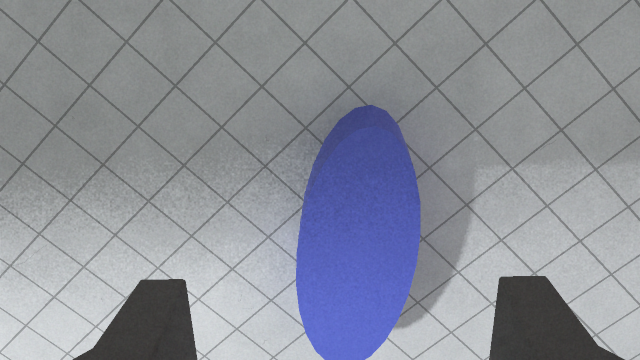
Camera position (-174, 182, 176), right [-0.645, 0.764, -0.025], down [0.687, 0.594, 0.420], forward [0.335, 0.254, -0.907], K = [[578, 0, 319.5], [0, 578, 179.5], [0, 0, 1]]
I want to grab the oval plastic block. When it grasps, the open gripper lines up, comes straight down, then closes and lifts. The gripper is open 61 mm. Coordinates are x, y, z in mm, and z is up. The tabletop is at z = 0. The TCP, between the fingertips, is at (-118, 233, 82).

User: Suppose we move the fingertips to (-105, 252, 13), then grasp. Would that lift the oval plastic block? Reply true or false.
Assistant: true
